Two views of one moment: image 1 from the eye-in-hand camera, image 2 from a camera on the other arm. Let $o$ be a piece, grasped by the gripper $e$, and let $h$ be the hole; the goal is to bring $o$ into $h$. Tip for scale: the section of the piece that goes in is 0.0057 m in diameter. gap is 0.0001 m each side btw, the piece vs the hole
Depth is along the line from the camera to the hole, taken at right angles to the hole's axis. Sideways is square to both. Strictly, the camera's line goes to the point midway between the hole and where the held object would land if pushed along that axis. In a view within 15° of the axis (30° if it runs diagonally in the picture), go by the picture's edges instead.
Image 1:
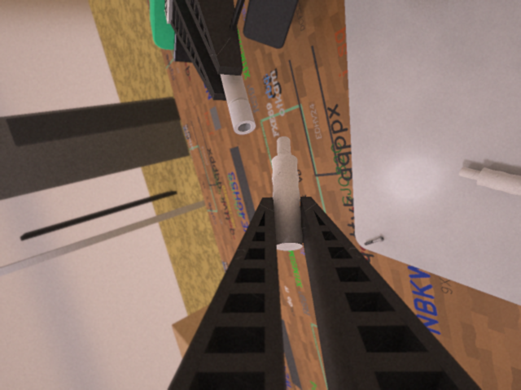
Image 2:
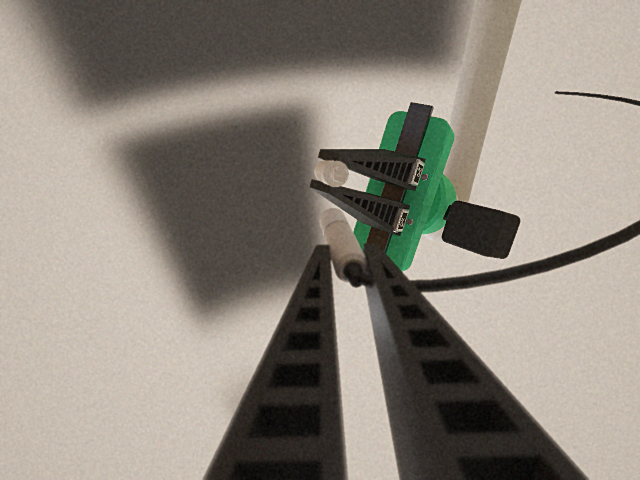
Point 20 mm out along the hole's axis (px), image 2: (325, 202)
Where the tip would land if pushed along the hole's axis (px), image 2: (345, 183)
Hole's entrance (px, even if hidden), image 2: (332, 220)

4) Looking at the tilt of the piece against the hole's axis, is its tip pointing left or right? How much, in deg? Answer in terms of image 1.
Right, 12 deg

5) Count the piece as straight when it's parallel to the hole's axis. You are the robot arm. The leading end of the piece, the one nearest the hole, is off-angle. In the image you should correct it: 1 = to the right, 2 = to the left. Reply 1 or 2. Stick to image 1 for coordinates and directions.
2

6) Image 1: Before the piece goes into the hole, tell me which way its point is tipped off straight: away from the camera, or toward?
Away

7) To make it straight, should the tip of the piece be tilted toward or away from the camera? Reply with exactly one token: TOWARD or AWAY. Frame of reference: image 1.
TOWARD
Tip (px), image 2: (340, 175)
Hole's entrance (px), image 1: (244, 127)
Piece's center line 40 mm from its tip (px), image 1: (287, 225)
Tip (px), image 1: (283, 140)
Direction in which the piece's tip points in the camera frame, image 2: [0.13, 0.21, -0.97]
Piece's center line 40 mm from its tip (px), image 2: (326, 171)
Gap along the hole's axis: 11 mm
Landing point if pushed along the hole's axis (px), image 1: (277, 120)
